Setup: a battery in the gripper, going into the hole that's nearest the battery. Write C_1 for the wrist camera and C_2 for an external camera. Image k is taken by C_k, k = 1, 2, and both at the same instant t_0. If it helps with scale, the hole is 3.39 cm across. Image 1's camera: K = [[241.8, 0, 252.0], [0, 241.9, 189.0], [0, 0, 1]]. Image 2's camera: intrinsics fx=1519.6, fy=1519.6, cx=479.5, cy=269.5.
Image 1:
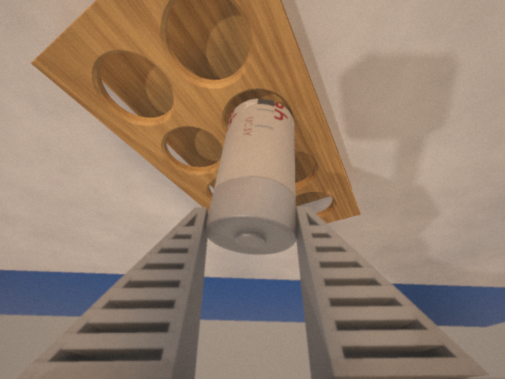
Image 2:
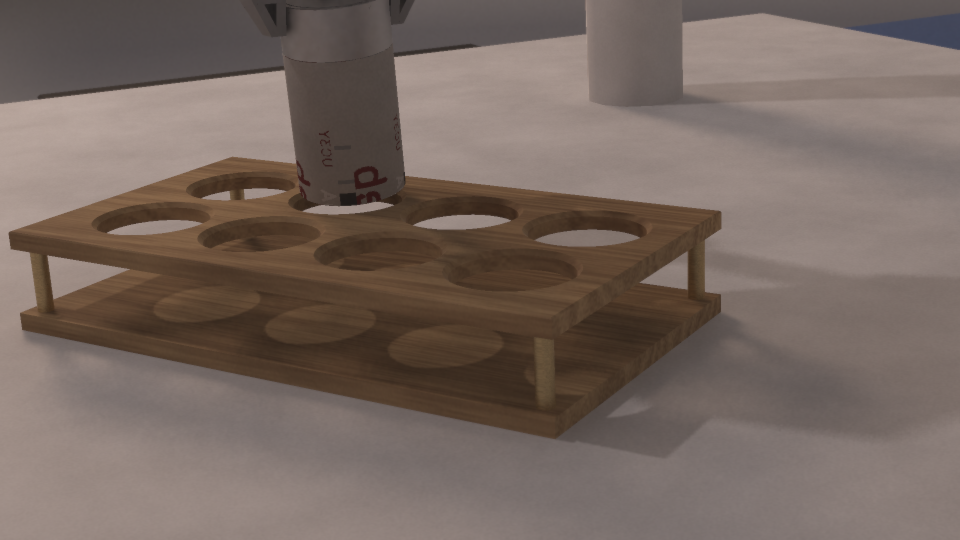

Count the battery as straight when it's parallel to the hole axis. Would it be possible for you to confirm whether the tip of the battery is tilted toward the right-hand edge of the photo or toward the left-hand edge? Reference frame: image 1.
It is tilted toward the right-hand edge.

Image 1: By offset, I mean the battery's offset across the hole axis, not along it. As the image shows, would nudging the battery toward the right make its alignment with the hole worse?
Yes

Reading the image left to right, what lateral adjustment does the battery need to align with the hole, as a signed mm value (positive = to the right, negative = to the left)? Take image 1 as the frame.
-2 mm

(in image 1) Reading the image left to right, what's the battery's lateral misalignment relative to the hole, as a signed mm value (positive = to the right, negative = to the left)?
+2 mm

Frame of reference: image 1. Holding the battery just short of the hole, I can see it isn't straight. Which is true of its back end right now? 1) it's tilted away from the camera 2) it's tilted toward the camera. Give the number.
1

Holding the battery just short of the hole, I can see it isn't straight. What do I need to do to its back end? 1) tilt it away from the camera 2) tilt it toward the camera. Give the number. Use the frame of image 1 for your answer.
2

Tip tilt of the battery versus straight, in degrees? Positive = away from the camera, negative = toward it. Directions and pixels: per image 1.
-5°
